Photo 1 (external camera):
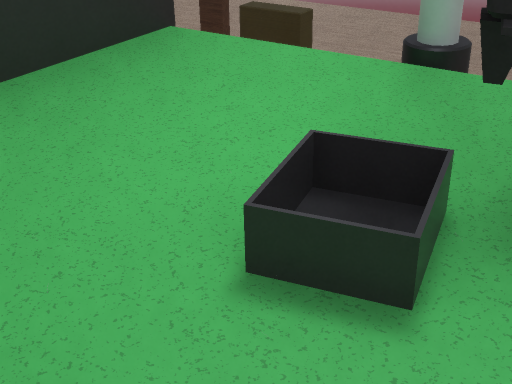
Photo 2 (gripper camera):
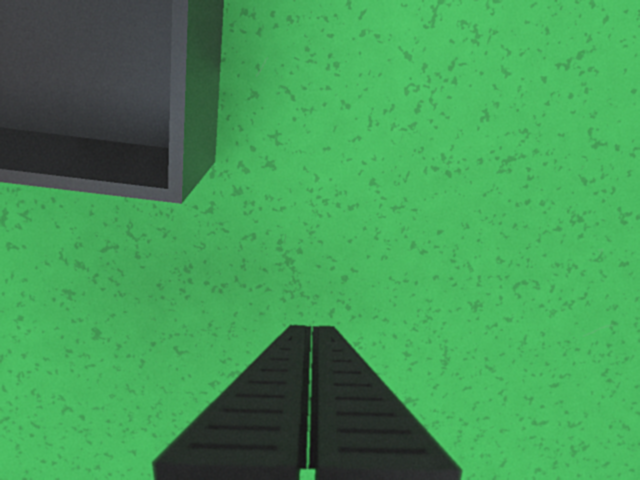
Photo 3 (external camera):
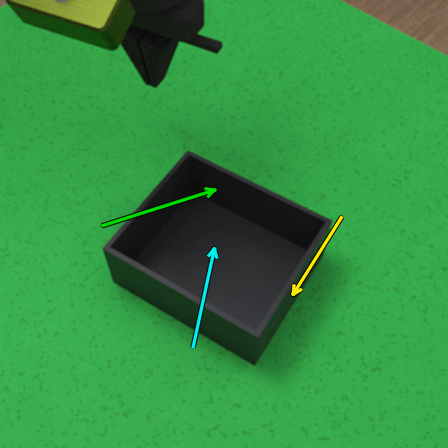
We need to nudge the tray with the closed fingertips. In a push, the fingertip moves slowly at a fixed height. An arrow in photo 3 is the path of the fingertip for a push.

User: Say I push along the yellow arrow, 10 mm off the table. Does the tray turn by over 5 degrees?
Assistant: Yes.
